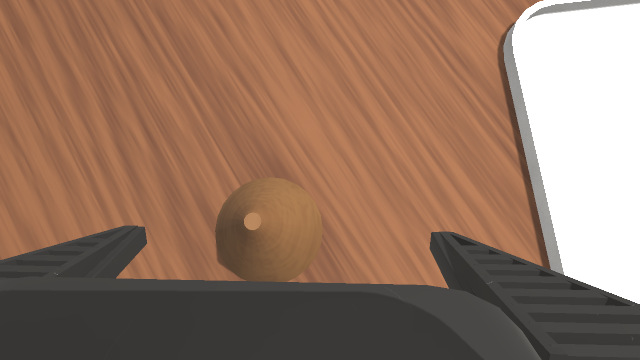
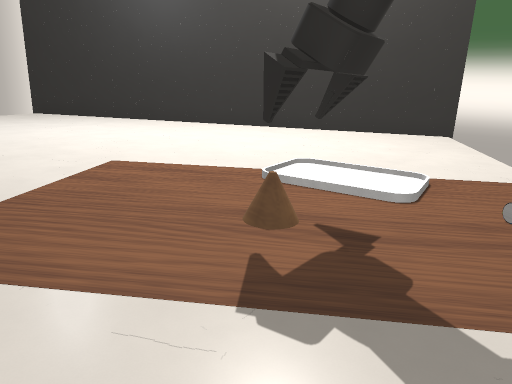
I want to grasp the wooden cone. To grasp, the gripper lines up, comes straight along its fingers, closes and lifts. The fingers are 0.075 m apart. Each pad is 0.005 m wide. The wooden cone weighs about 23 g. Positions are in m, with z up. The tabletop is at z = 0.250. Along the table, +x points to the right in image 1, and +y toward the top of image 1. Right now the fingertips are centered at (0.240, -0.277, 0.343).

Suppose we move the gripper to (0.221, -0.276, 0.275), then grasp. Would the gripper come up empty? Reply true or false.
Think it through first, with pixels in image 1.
Open fingertips: (173, 242) and (345, 246)
Their height above the table: 0.025 m
Way in: clear.
The fingers overlap it by 0.008 m from their tips.
They meet a corner or a slope.
That's too steep for friction to hold.
Answer: true

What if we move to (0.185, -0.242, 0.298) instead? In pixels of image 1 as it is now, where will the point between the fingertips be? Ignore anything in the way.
(160, 154)

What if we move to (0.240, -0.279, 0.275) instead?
(302, 250)
